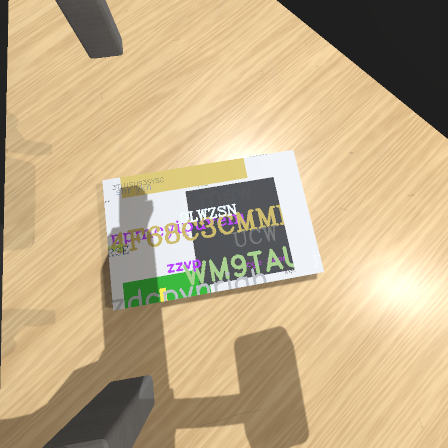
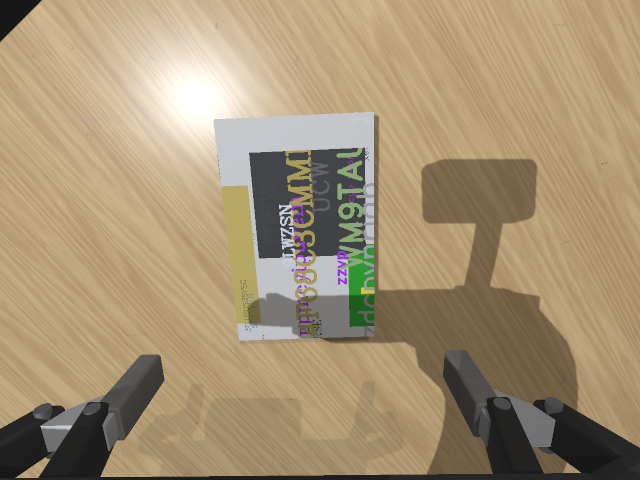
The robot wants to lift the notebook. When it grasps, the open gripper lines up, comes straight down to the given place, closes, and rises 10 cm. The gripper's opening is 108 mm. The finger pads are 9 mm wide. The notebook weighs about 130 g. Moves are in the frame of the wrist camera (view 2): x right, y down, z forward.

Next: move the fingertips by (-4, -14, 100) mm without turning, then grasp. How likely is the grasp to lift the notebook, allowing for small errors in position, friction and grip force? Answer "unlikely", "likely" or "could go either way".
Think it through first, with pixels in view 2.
Open fingertips: (223, 292) and (384, 290)
Their height above the table: 5 mm
Way in: clear.
The fingers overlap it by 7 mm from their tips.
Width at the pads: 91 mm
Once gripped, the pads press on it head-on.
Weight: about 130 g
Center of mass: (301, 234), 40 mm horizontally from the middle of where it's gripped
The pads can hold that.
Answer: likely

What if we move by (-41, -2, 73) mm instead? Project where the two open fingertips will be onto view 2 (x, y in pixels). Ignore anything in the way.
(148, 319) and (329, 317)

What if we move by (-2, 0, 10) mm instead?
(168, 360) and (429, 356)

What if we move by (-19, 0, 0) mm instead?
(114, 367) and (394, 363)

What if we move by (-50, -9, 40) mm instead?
(99, 320) and (314, 316)
